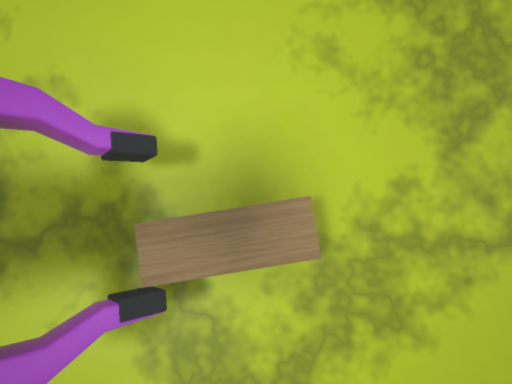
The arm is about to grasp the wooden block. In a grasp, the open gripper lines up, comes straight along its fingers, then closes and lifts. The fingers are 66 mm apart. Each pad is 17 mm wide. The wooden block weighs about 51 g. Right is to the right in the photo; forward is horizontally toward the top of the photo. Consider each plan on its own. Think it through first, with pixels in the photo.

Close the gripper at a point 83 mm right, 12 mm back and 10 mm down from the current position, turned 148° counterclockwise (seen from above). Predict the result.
Open fingertips: (284, 300) and (339, 190)
Their height above the table: 20 mm
Way in: clear.
The fingers overlap it by 10 mm from their tips.
They meet a corner or a slope.
That's too steep for friction to hold.
Answer: It slips out as the fingers close.

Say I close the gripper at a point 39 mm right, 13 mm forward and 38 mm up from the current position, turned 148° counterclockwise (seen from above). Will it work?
Open fingertips: (182, 264) and (258, 119)
Their height above the table: 67 mm
Way in: clear.
Between the pads: nothing. They close 43 mm to the side of it.
Answer: No.
